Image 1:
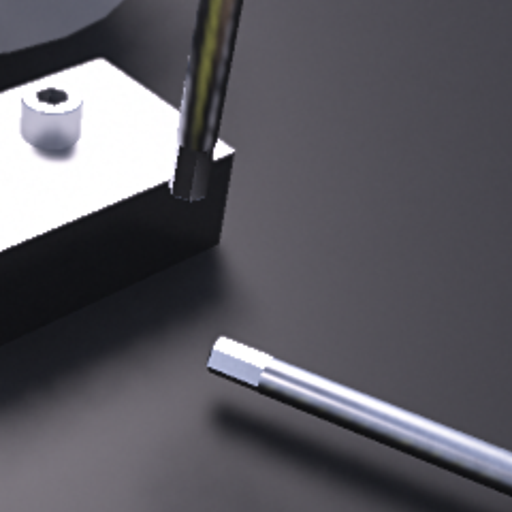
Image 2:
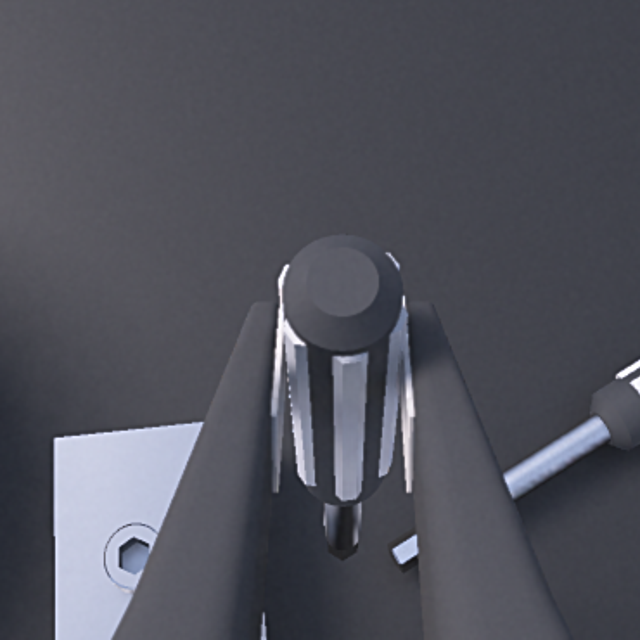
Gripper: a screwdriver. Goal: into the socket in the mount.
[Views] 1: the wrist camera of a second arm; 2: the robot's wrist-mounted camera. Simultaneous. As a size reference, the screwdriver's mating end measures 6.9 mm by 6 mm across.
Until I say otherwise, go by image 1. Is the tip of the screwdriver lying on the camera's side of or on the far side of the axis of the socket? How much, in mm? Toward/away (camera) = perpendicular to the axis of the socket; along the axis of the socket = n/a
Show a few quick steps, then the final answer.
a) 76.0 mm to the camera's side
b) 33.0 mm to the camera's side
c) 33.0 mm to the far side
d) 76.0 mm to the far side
Tip at [187, 192], socket at [52, 96]
Gap along the axis ≈ 3.6 mm
Pushed straight in, it lands at [184, 209]
Its miss has a component of 100.5 px towards the camera
Scale that way ≈ 3.05 px/mm
Offset = 100.5 / 3.05 = 33.0 mm
=> b
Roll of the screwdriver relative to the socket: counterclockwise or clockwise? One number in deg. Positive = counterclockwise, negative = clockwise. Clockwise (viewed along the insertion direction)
-7
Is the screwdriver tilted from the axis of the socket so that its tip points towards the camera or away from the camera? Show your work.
Tip at [187, 192]
30 mm back along its center line: [215, 29]
If it were straight, that would be at [209, 36]
The difference has a component of 8.4 px away from the camera
At about 3.11 px/mm, that's 8.4 / 3.11 = 2.7 mm
Its tail end leans asin(2.7 / 30) = 5° that way, so its tip points towards the camera
=> towards
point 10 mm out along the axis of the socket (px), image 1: [54, 50]
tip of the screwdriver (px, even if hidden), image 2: [342, 543]
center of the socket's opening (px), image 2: [134, 555]
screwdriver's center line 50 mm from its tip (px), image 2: [342, 475]
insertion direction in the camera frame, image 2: [-0.05, 0.52, 0.85]
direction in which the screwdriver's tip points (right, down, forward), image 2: [0.00, 0.58, 0.81]
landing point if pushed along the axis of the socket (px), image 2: [341, 545]
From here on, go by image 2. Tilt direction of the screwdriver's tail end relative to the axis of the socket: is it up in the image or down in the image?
up
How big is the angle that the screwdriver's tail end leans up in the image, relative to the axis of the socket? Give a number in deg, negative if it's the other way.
5
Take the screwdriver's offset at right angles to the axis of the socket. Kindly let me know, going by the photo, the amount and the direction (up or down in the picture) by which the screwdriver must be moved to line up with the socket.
Down, 2.1 mm
